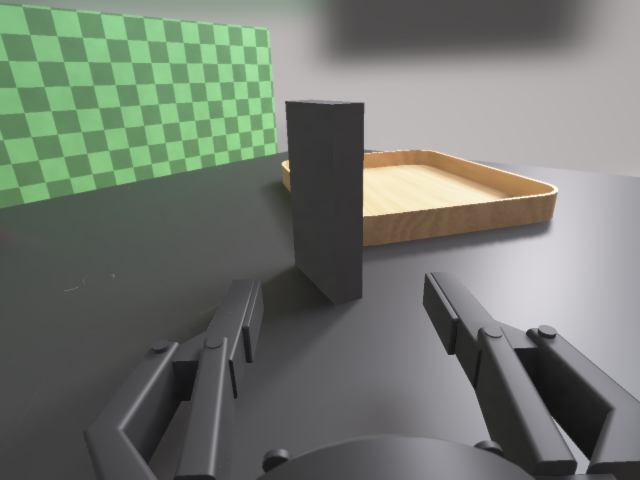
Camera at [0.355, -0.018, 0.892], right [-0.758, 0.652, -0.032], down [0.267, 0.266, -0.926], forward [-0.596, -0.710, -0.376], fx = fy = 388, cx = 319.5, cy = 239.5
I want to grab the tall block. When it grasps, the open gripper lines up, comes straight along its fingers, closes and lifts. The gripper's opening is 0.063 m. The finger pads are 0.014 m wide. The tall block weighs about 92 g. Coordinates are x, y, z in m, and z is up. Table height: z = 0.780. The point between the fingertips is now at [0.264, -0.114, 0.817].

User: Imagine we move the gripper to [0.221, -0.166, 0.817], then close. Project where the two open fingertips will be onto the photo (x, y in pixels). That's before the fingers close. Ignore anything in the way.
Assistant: [275, 231] and [390, 227]

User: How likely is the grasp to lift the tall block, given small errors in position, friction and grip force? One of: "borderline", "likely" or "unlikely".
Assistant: likely

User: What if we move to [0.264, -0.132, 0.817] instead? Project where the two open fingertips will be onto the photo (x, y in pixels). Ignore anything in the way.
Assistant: [240, 279] and [389, 274]

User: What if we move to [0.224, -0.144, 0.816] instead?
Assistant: [297, 246] and [421, 241]
